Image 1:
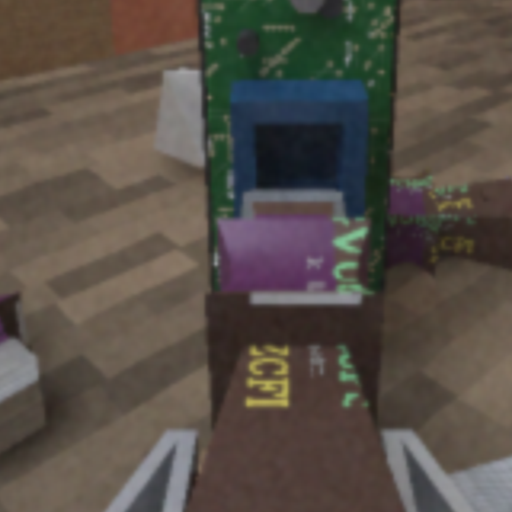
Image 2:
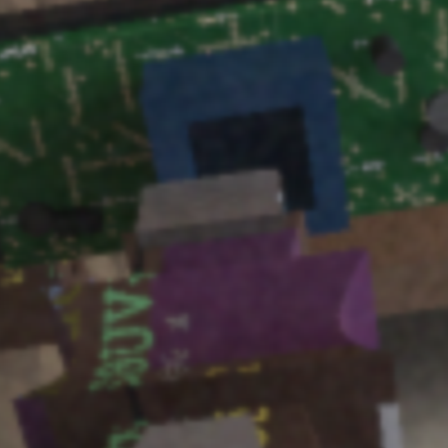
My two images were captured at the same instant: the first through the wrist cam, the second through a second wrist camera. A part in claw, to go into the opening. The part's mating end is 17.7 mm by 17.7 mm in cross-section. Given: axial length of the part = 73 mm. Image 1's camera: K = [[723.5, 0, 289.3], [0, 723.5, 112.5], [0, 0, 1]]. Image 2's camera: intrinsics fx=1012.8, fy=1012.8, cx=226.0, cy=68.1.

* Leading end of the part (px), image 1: (292, 220)
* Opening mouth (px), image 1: (299, 163)
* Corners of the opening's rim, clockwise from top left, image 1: (254, 123), (344, 122), (341, 201), (256, 203)
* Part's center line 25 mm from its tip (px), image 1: (293, 304)
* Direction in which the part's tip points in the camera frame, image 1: [0.00, -0.40, 0.92]
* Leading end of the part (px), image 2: (220, 218)
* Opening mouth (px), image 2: (249, 167)
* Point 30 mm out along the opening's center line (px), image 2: (265, 291)
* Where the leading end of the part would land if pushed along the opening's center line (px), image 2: (216, 161)
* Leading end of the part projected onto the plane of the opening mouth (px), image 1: (290, 184)

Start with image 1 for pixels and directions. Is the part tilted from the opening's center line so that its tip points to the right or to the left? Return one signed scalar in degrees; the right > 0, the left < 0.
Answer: 2

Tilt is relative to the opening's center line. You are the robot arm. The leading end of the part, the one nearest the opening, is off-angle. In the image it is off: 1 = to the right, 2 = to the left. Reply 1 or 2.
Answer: 1
